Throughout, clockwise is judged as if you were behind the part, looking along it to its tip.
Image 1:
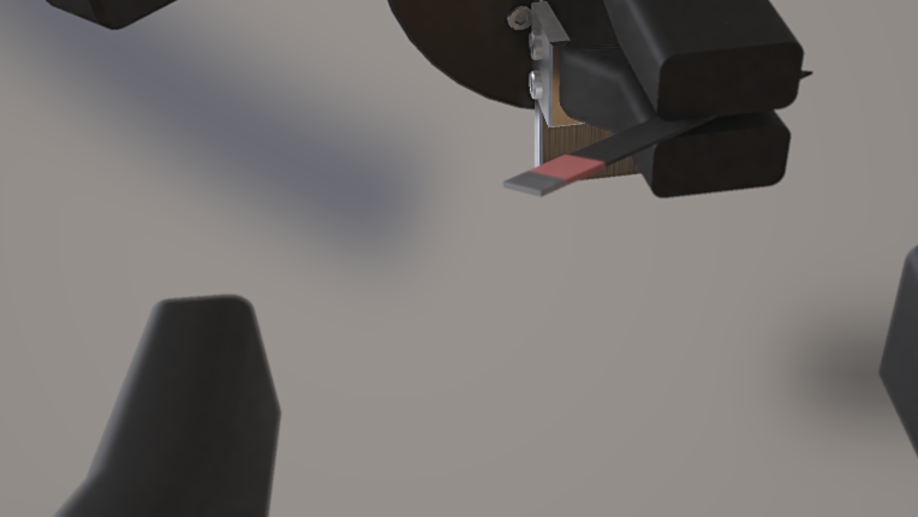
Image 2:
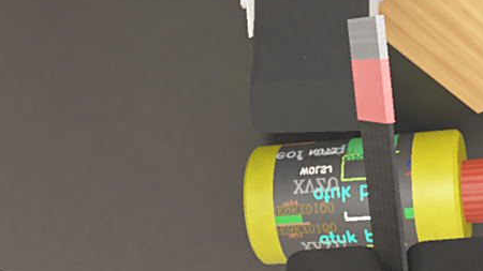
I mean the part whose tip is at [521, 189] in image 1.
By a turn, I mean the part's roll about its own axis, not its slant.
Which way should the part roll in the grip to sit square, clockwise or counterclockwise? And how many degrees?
18° counterclockwise
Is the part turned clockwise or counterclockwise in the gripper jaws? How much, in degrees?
18° clockwise
